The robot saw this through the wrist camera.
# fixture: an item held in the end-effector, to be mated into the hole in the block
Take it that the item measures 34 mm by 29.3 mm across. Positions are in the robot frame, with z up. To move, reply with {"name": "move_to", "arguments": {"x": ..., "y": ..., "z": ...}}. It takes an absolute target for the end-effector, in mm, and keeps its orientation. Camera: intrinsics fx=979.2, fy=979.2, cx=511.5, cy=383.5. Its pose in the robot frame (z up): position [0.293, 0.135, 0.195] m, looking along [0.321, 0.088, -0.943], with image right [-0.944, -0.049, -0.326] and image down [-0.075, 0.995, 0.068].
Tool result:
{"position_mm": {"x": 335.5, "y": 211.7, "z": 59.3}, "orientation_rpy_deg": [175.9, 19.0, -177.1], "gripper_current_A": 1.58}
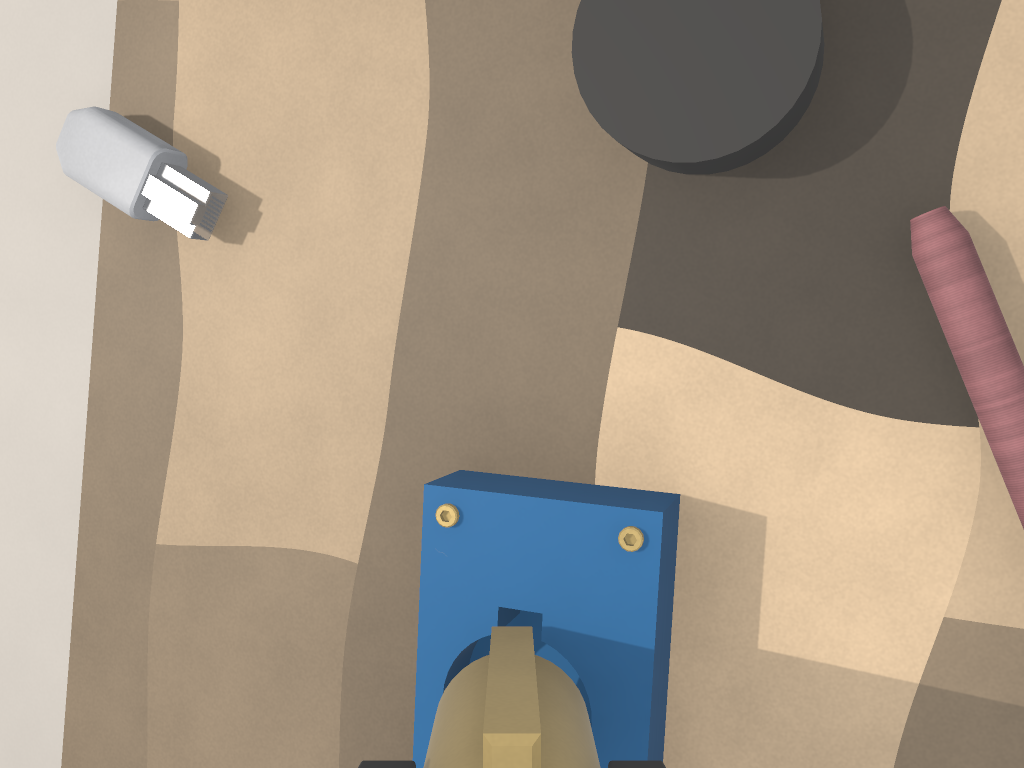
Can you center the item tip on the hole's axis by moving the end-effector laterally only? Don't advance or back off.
{"name": "move_to", "arguments": {"x": 336.5, "y": 210.5, "z": 59.3}}
